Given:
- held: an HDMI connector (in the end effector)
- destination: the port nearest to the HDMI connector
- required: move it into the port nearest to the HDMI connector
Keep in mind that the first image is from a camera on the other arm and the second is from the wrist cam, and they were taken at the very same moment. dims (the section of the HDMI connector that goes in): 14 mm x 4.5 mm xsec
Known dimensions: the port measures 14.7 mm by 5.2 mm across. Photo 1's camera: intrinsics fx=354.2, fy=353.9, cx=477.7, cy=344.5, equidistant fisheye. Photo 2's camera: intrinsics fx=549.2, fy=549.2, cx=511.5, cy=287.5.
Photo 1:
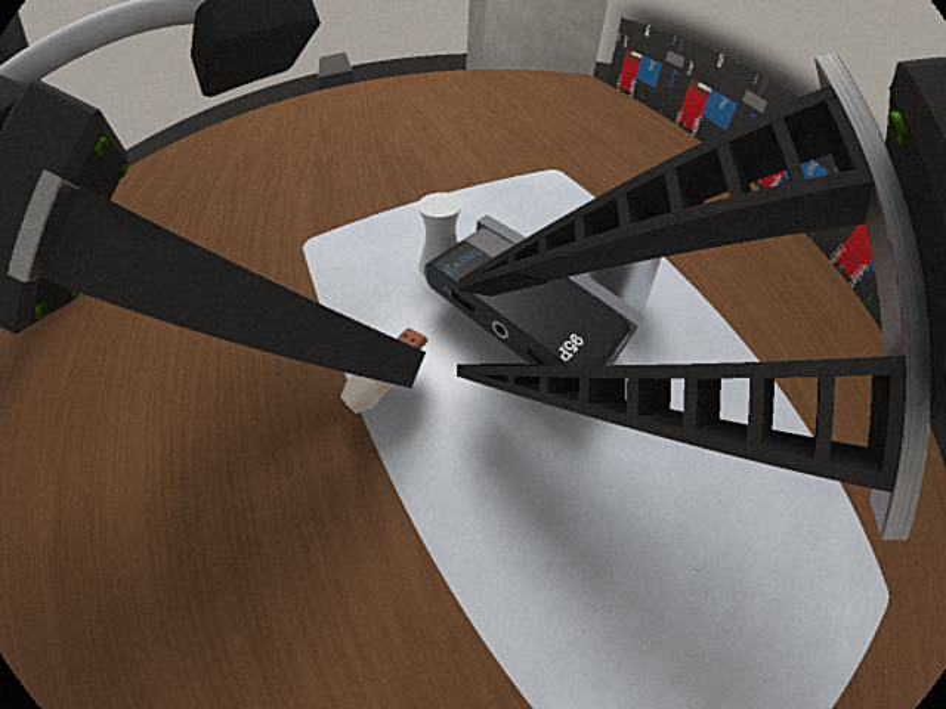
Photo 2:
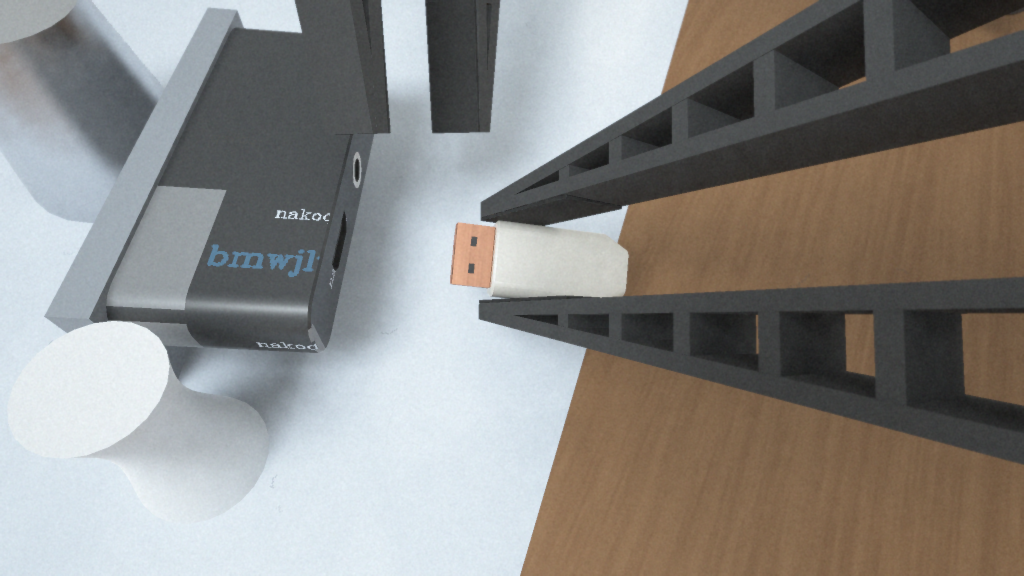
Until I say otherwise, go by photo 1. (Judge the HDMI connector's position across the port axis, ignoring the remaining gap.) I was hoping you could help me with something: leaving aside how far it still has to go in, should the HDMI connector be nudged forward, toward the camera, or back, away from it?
forward

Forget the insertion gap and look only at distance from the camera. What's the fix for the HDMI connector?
Move it toward the camera.

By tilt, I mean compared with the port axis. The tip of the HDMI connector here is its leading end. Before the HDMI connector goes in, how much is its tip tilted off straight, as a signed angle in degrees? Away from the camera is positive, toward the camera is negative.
-6°

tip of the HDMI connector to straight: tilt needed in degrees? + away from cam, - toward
+6°

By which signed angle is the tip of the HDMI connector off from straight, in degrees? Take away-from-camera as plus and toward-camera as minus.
-6°

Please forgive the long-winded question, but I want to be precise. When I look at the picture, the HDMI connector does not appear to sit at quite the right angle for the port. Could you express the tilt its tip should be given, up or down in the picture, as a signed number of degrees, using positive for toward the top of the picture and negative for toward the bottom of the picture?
-5°
